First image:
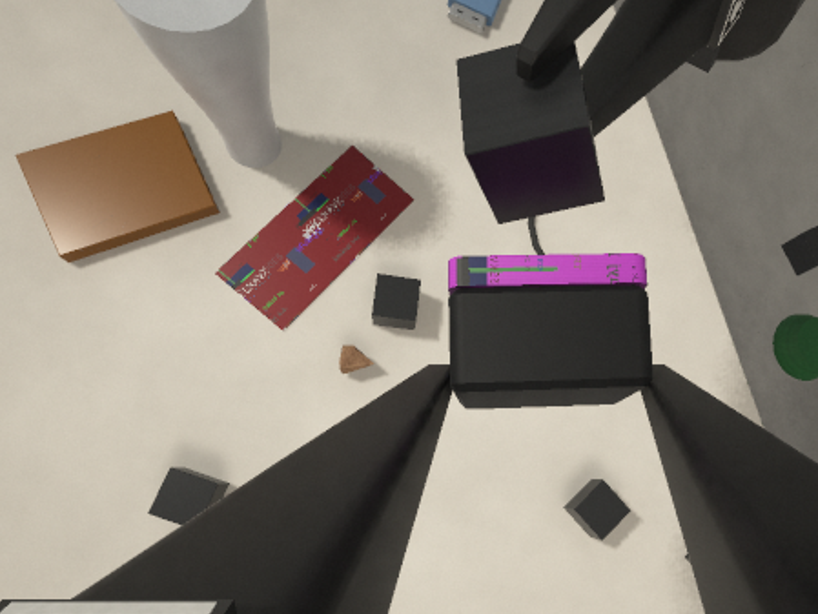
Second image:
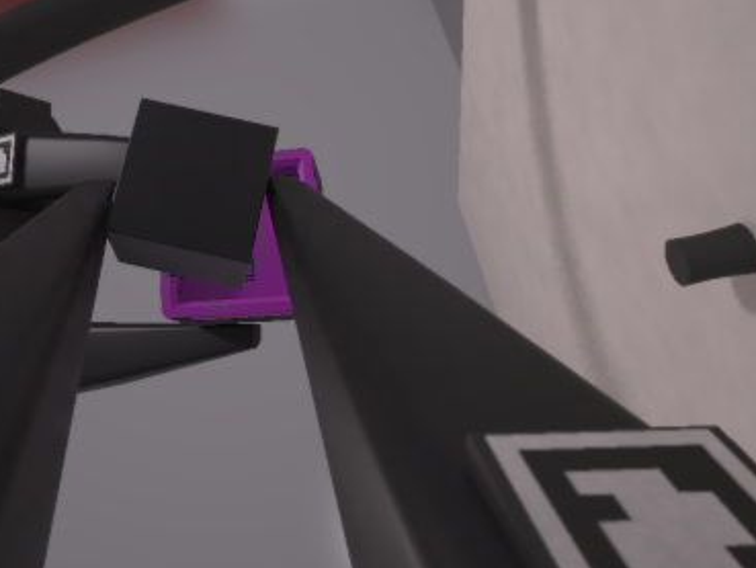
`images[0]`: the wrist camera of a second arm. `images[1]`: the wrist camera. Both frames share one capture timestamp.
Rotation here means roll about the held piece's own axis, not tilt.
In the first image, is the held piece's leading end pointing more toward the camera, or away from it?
Toward

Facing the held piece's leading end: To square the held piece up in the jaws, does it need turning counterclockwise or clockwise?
Clockwise
